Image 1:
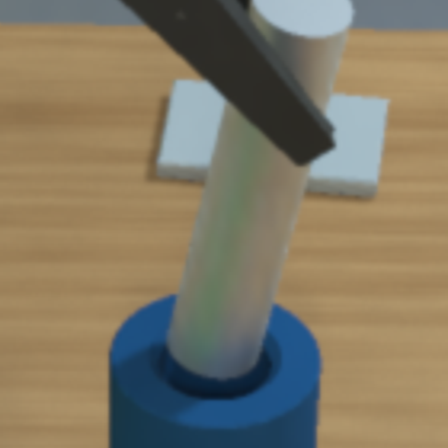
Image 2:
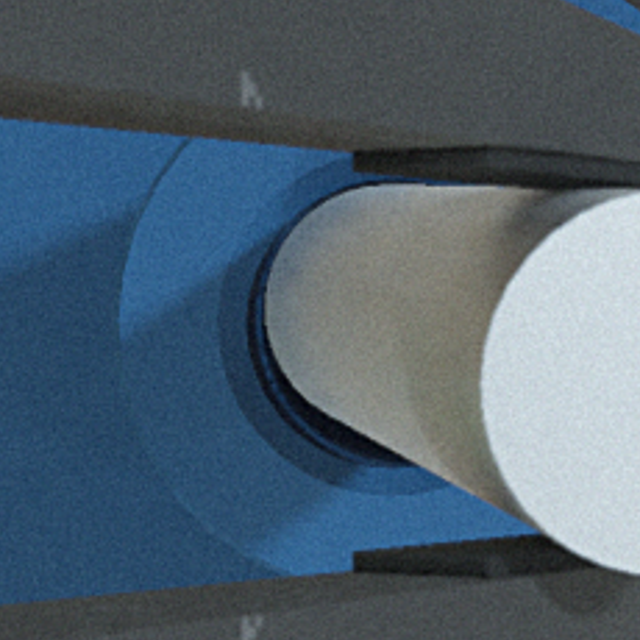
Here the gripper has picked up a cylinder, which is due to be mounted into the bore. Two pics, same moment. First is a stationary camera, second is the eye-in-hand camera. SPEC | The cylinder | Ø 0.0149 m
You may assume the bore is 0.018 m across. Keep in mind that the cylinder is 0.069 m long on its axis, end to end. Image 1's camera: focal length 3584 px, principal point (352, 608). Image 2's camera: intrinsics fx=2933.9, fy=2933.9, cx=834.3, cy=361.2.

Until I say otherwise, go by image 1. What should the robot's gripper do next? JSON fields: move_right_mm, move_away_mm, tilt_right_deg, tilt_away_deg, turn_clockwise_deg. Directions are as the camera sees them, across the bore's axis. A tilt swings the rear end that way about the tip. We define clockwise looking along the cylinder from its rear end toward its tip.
{"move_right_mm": 0.4, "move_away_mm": -0.9, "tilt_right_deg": -10, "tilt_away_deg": 2, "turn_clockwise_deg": 0}
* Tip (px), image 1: (212, 345)
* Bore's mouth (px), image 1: (215, 356)
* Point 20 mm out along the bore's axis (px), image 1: (218, 258)
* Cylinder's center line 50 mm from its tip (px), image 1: (276, 103)
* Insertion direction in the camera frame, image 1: [-0.05, 0.71, 0.70]
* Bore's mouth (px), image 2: (393, 323)
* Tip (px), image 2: (388, 307)
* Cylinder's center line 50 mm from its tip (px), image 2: (566, 355)
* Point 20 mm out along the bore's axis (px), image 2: (393, 318)
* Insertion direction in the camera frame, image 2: [-0.15, 0.00, 0.99]
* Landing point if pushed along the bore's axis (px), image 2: (388, 307)
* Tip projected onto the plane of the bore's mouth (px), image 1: (212, 352)
